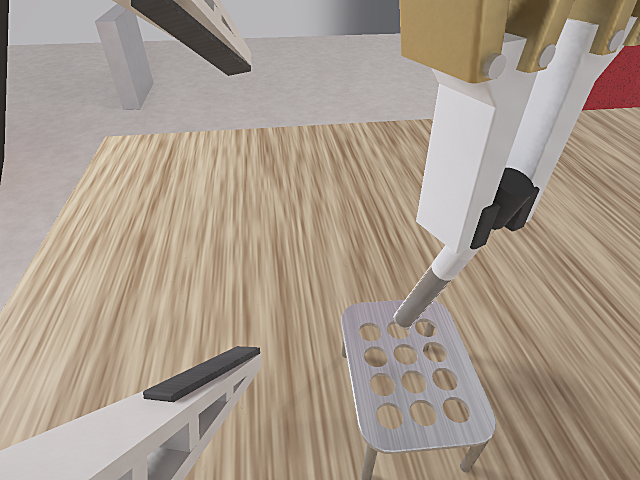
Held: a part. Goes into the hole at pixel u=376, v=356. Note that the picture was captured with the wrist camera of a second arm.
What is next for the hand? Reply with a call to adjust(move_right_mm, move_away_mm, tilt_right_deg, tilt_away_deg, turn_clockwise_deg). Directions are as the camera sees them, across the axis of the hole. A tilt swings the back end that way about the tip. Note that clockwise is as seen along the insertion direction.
adjust(-9.2, -7.9, -13, 11, 0)
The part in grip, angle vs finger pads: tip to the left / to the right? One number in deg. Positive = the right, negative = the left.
-1
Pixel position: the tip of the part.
(402, 320)
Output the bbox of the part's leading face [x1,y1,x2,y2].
[393, 312, 411, 329]
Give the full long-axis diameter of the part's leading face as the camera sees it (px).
19
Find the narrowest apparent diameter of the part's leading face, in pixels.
15
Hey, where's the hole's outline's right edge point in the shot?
(387, 359)
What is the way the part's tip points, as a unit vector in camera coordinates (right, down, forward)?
[-0.17, 0.58, 0.80]
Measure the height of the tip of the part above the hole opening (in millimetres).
22.0
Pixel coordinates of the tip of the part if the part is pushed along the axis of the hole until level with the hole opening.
(396, 348)
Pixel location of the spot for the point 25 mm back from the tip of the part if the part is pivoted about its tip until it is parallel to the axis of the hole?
(410, 284)
